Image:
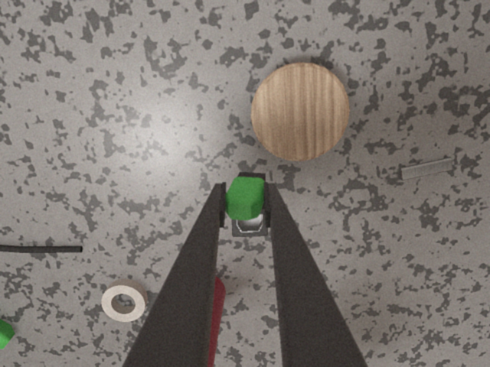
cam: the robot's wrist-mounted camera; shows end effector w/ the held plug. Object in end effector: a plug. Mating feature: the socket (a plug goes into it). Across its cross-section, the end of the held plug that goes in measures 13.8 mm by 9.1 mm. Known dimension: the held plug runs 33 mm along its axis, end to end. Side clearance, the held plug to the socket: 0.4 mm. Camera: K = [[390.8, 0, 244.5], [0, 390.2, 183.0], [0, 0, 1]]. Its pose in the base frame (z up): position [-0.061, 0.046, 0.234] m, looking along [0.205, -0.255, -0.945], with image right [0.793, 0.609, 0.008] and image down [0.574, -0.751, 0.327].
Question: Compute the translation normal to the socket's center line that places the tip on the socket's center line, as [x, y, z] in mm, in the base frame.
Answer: [16.3, -23.3, 4.9]
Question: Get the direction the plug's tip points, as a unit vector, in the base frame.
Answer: [0.08, 0.23, -0.97]
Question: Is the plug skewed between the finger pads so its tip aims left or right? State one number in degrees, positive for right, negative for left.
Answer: 11
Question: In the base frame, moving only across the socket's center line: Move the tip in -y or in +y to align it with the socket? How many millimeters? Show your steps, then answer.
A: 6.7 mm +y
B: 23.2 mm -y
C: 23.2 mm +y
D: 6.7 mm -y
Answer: Move right ≈ -1.2 mm, along [0.79, 0.61, 0.00]
Move down in the image ≈ 28.8 mm, along [0.60, -0.78, 0.17]
y: -1.2 × 0.61 + 28.8 × -0.78 = -23.2 mm
Final answer: B
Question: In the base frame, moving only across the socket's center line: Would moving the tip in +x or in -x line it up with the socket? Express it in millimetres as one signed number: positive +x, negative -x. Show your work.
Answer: Move right ≈ -1.2 mm, along [0.79, 0.61, 0.00]
Move down in the image ≈ 28.8 mm, along [0.60, -0.78, 0.17]
x: -1.2 × 0.79 + 28.8 × 0.6 = 16.3 mm
Final answer: 16.3
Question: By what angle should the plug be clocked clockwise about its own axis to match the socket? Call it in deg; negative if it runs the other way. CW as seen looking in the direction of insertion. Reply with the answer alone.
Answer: -2
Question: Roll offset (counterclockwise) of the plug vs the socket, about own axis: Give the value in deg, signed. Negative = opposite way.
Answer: -2
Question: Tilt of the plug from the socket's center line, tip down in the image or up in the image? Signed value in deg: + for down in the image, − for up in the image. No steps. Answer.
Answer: -17
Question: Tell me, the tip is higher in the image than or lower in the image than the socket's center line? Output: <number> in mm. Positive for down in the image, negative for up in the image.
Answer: -28.8
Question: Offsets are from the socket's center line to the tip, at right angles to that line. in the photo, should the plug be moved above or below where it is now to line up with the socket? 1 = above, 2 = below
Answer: 2
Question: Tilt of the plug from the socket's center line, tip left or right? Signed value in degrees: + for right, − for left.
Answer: 11
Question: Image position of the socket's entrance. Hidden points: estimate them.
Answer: [249, 223]
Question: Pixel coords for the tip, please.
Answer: [252, 180]
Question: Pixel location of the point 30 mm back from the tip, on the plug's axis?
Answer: [241, 208]
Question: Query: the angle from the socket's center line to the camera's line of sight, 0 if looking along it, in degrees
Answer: 15°
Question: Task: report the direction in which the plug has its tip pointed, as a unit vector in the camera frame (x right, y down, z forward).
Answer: [0.20, -0.44, 0.88]
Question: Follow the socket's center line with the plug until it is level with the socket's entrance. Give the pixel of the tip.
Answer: [251, 174]
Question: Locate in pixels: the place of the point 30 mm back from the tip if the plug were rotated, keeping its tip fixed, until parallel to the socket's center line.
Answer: [254, 190]
